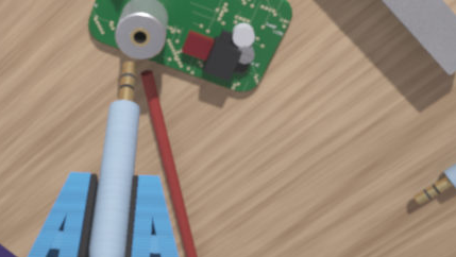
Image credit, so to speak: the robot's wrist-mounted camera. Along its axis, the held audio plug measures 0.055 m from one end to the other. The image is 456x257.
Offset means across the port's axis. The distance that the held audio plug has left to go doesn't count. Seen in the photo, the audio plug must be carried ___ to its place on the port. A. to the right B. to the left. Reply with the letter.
A

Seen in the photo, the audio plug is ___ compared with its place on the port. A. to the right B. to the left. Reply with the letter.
B

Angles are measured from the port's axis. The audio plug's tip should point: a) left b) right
b

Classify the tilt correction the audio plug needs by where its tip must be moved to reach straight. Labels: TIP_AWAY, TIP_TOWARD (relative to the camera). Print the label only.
TIP_AWAY

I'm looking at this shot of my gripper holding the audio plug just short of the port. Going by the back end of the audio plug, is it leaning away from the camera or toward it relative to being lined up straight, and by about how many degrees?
Away from the camera, 24°
